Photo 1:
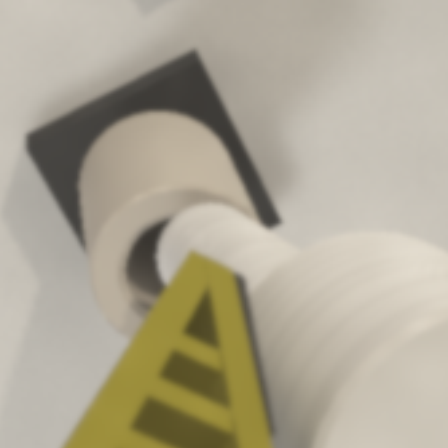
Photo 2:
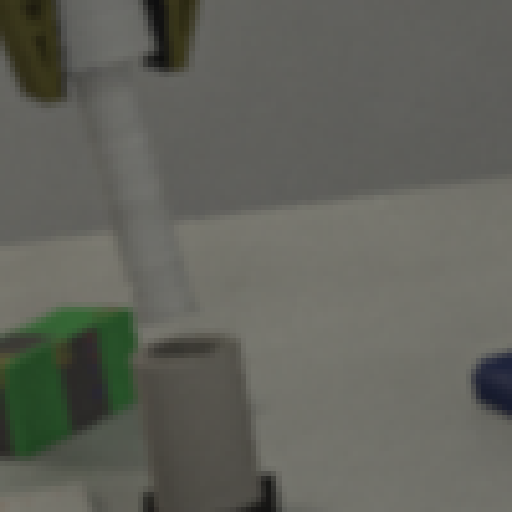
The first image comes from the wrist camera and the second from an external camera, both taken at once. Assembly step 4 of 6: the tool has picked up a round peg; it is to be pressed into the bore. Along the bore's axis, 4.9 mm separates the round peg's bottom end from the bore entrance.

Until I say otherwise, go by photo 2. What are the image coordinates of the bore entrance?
(184, 348)
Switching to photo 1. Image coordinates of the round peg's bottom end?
(208, 254)
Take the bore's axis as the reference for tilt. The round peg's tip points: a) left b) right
a
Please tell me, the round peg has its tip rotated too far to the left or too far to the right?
Too far to the left.
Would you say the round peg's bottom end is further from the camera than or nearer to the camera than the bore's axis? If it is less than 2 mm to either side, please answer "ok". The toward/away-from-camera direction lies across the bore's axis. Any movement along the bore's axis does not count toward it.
Nearer
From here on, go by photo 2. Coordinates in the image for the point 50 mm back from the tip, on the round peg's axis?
(94, 49)
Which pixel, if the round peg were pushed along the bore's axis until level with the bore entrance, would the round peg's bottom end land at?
(171, 345)
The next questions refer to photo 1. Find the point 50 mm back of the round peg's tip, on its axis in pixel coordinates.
(378, 393)
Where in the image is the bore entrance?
(181, 271)
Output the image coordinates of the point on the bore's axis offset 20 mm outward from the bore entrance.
(204, 351)
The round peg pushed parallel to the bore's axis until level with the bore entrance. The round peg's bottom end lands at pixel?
(203, 238)
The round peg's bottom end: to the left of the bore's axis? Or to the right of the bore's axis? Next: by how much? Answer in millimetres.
Right, 3.3 mm
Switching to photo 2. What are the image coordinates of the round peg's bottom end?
(167, 319)
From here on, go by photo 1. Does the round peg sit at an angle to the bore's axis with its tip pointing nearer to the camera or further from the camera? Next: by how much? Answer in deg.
Further, 8°
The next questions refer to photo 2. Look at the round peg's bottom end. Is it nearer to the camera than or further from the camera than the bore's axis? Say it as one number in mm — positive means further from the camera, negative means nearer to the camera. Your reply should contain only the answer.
3.8
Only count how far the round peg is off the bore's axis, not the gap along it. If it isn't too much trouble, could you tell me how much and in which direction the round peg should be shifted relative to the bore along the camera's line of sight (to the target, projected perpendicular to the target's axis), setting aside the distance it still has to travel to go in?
3.8 mm toward the camera
